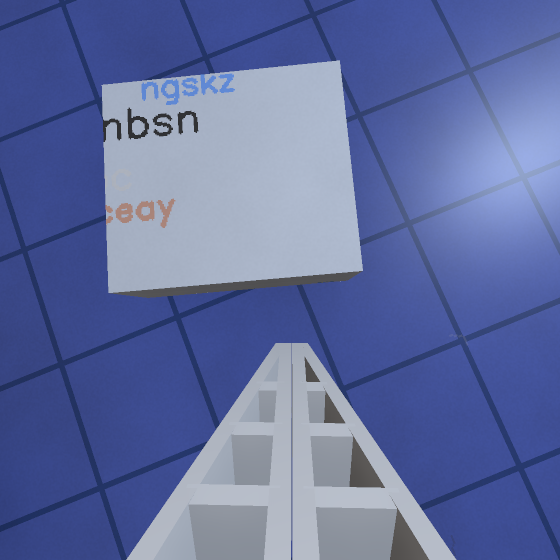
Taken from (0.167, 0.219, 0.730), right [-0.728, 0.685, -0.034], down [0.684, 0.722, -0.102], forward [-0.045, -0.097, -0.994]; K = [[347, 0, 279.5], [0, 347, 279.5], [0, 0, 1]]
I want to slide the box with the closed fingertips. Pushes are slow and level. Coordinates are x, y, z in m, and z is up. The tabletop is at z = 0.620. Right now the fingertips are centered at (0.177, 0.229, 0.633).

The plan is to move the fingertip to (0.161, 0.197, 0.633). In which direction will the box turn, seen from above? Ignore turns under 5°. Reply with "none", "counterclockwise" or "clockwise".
none

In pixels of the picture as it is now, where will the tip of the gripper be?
(253, 243)

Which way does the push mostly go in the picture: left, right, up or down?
up

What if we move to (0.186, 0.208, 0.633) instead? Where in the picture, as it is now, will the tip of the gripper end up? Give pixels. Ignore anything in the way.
(216, 334)

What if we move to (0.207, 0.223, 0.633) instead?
(196, 430)

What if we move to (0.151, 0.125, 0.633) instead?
(119, 54)

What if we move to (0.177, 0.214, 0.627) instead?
(257, 327)

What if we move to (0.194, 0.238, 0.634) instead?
(269, 437)
